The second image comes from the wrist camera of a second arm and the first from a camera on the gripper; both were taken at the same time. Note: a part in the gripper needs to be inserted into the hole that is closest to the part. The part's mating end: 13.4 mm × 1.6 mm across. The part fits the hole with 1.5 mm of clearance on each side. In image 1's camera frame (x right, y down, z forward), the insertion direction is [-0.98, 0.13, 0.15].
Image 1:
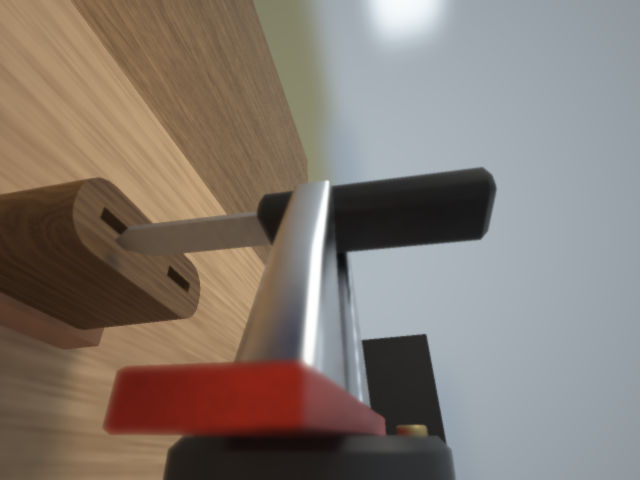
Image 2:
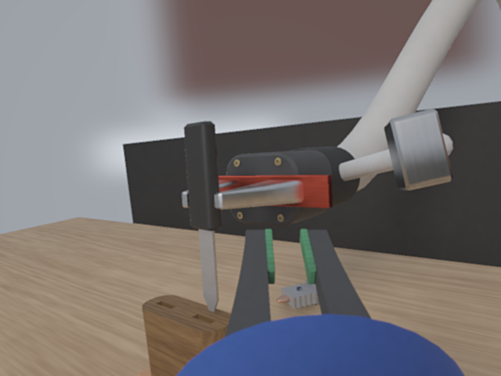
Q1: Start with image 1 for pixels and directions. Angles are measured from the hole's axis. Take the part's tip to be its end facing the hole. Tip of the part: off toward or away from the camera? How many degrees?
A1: Away, 2°
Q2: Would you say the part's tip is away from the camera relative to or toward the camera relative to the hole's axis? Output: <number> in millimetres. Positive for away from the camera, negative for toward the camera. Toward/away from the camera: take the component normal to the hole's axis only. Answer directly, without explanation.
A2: -4
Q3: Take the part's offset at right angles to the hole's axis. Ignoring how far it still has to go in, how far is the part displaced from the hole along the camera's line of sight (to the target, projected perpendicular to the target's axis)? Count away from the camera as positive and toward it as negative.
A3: -4 mm
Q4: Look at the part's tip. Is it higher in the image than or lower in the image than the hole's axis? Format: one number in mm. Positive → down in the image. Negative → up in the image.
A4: 5
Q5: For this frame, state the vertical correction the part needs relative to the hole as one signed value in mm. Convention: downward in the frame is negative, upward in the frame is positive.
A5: +5 mm
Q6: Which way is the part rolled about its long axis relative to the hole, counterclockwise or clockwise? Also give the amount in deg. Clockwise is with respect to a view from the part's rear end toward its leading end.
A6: clockwise, 5°
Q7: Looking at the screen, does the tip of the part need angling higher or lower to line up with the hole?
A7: Lower
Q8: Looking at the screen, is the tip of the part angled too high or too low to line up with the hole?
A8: Too high
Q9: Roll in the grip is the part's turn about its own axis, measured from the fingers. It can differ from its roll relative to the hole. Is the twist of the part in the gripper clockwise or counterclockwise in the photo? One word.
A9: clockwise
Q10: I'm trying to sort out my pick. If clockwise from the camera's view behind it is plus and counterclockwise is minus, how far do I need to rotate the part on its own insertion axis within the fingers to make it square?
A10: -10°
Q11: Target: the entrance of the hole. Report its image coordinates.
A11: (119, 227)
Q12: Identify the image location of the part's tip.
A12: (120, 244)
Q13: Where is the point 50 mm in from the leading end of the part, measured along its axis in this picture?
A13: (272, 227)
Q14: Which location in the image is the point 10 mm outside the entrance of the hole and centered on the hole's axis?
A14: (147, 223)
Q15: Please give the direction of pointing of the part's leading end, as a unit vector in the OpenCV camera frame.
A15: [-0.98, 0.10, 0.18]
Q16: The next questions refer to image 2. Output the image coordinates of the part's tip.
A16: (211, 310)
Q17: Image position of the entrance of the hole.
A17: (203, 318)
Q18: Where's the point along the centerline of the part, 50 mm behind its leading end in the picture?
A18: (206, 226)
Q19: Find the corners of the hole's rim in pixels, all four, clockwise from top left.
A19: (191, 317), (197, 314), (216, 320), (210, 323)
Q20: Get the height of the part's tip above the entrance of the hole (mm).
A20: 2 mm
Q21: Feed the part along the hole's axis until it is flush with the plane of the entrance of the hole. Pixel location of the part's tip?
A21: (212, 314)
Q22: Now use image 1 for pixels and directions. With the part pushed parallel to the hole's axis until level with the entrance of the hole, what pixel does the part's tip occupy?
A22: (114, 245)
